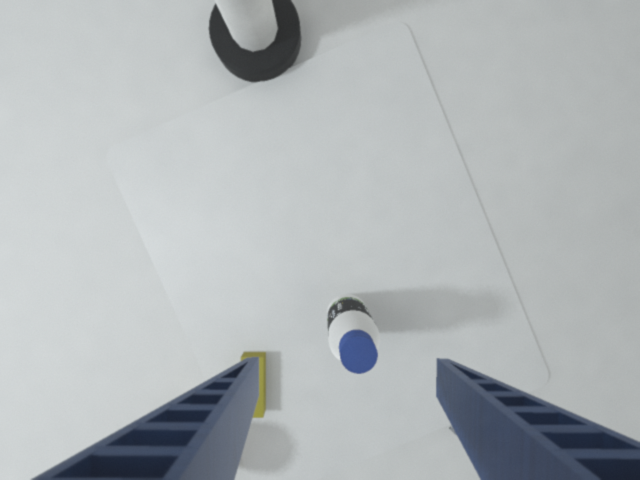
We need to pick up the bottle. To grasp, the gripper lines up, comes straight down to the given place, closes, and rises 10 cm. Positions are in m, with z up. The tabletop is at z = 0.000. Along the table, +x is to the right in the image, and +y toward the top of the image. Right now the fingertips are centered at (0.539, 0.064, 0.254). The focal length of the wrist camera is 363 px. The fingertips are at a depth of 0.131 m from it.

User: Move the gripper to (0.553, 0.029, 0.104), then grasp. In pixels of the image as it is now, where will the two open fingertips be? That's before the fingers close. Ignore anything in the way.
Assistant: (310, 338) and (392, 339)

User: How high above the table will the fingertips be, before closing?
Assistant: 0.104 m

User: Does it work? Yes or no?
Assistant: Yes

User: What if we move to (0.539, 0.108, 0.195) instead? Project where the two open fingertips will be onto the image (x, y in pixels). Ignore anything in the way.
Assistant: (277, 244) and (401, 245)

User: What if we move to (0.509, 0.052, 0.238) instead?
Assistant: (191, 387) and (348, 388)

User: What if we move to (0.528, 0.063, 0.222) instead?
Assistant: (246, 346) and (389, 347)

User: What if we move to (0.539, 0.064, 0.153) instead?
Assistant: (285, 309) and (386, 310)

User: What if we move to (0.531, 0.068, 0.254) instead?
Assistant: (237, 364) and (415, 365)

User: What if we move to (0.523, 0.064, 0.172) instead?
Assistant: (256, 316) and (364, 317)

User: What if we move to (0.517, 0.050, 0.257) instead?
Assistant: (195, 415) and (375, 416)

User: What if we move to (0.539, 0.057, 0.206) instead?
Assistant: (275, 348) and (405, 348)
